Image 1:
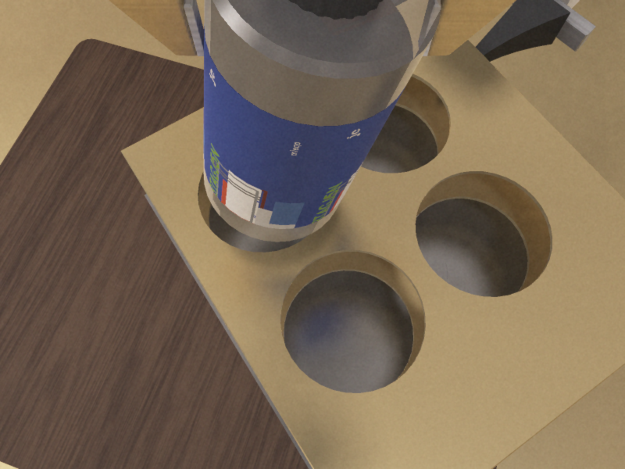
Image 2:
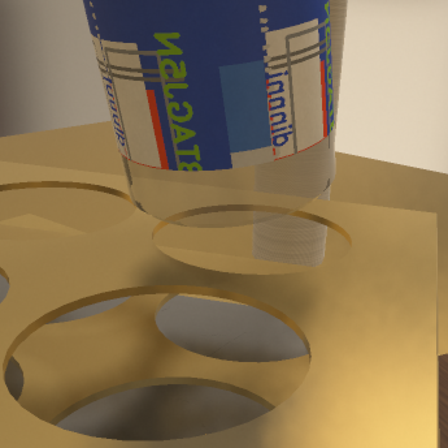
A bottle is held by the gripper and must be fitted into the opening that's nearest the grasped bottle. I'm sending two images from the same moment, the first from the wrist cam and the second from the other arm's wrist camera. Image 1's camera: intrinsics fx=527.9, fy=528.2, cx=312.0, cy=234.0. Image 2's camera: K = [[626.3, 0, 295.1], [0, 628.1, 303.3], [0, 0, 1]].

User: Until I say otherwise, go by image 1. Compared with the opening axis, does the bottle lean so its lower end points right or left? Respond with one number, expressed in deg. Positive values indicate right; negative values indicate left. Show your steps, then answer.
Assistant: Lower end at [274, 179]
50 mm back along its center line: [296, 95]
If it were straight, that would be at [261, 93]
The difference has a component of 33.8 px right
At about 3.63 px/mm, that's 33.8 / 3.63 = 9.3 mm
Its back end leans asin(9.3 / 50) = 11° that way, so its lower end points left
=> -11

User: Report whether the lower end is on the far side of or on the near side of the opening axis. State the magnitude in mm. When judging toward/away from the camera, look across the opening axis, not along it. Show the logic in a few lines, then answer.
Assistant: Image 1: lower end at [274, 179], opening at [263, 190]
Image 2: lower end at [234, 184], opening at [253, 234]
Let g be the gap along the axis, d the offset away from image 1's camera, and s the offset to the right in image 1
s ≈ 4.4 mm
In image 1 it looks 3.3 mm out along the axis: 0.46 g + 0.89 d - 0.02 s = 3.3
In image 2 it looks 11.9 mm out along the axis: 0.94 g - 0.21 d - 0.27 s = 11.9
Solving: g = 13.2 mm, d = -3.0 mm
=> near side, 3.0 mm

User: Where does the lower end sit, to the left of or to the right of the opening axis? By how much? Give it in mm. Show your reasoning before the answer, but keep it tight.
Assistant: Lower end at [274, 179], opening at [263, 190]
Gap along the axis ≈ 13.2 mm
Pushed straight in, it lands at [276, 195]
Its miss has a component of 11.5 px right
Scale that way ≈ 2.6 px/mm
Offset = 11.5 / 2.6 = 4.4 mm
=> right, 4.4 mm

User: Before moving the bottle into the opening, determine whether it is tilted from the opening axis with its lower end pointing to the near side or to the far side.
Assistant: far side
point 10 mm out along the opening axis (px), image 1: [261, 178]
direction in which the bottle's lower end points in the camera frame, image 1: [-0.19, 0.37, 0.91]
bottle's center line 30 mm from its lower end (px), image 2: [216, 56]
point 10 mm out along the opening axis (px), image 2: [254, 196]
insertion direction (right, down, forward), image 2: [-0.06, 0.90, 0.44]
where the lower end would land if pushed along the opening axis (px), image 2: [233, 236]
